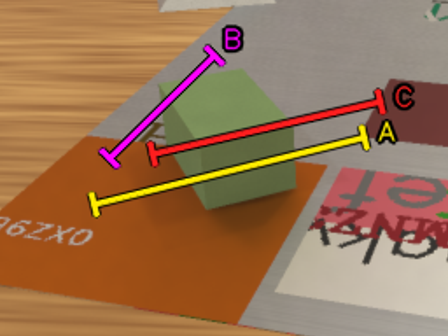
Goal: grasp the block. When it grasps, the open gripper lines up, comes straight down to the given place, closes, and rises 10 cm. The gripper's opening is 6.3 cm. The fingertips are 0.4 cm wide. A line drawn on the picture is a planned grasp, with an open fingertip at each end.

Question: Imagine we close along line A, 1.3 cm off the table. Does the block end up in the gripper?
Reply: No
